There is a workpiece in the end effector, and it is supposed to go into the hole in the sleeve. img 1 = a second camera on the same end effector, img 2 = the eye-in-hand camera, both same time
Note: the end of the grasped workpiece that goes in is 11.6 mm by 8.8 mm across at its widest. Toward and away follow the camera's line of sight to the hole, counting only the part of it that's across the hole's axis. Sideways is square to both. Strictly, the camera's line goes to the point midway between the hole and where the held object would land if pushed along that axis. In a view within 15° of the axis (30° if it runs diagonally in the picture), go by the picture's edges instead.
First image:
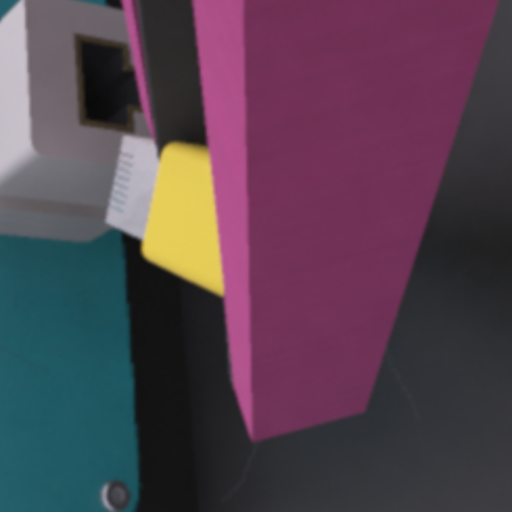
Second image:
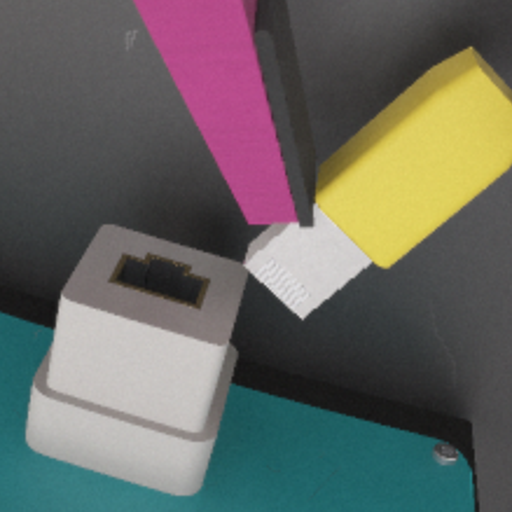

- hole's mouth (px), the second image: [160, 280]
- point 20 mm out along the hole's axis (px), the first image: [182, 20]
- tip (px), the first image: [135, 181]
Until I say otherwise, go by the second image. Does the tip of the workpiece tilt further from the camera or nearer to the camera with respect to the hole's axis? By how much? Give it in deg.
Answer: nearer, 1°
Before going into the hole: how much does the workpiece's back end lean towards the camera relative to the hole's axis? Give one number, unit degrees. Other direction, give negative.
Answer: -1
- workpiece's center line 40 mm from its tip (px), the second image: [487, 101]
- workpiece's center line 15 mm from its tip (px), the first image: [197, 205]
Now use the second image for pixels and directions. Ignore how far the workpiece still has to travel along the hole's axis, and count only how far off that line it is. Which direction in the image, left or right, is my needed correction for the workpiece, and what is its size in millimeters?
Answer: Left, 15.9 mm
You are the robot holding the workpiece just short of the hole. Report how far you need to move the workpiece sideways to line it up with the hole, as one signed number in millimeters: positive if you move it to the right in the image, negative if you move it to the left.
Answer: -15.9 mm
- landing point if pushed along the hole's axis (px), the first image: [117, 192]
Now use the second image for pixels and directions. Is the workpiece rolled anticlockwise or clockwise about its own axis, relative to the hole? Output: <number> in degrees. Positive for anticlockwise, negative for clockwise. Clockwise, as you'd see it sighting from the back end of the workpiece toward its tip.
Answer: 0
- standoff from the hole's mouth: 0.0047 m
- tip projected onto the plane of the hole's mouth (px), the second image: [266, 308]
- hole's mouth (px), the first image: [104, 83]
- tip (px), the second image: [274, 282]
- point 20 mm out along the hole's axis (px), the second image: [190, 159]
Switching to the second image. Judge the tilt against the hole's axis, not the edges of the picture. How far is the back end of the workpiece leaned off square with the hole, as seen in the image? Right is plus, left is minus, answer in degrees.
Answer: 30°
